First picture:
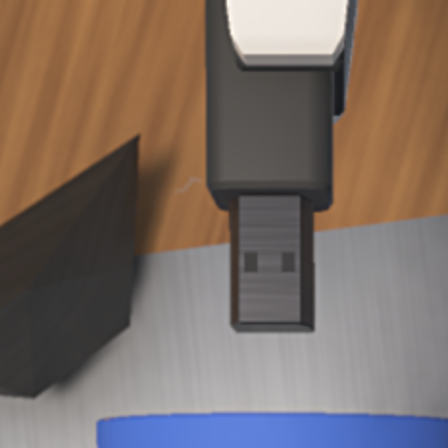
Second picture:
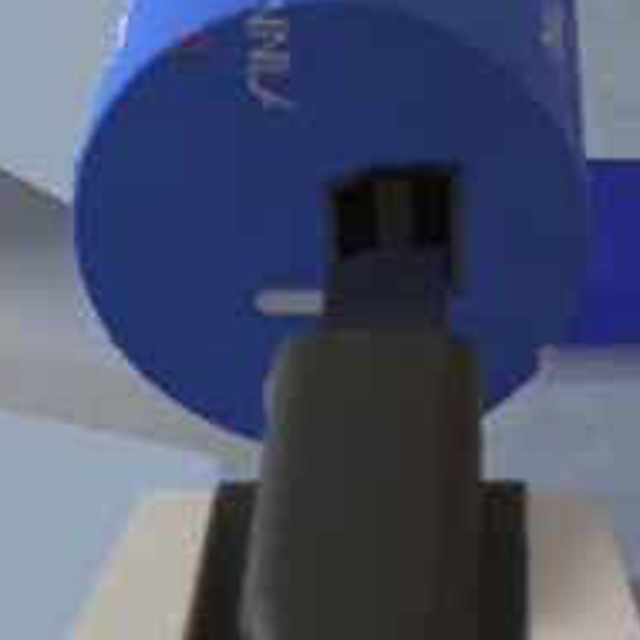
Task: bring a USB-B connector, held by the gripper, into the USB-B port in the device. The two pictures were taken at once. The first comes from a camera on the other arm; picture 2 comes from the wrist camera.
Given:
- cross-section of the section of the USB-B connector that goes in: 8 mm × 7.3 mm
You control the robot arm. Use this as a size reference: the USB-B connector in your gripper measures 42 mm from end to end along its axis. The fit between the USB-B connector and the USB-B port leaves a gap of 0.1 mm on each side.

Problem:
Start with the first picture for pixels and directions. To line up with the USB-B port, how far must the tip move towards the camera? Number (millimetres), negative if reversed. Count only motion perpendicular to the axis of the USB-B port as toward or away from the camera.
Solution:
0.0

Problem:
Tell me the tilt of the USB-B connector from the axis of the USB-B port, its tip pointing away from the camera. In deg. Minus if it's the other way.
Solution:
0

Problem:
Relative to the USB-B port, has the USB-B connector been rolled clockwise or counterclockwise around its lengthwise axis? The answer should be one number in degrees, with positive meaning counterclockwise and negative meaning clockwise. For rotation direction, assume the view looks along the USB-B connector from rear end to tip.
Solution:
0
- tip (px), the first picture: (272,328)
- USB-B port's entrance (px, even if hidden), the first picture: (272,423)
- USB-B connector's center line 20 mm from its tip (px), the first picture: (271,115)
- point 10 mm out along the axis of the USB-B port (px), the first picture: (272,318)
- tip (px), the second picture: (388,303)
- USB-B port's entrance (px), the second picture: (393,230)
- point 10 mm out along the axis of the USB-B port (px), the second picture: (387,311)
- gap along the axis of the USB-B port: 9.0 mm
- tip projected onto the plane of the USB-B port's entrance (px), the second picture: (393,230)
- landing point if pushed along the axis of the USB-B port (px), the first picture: (272,423)
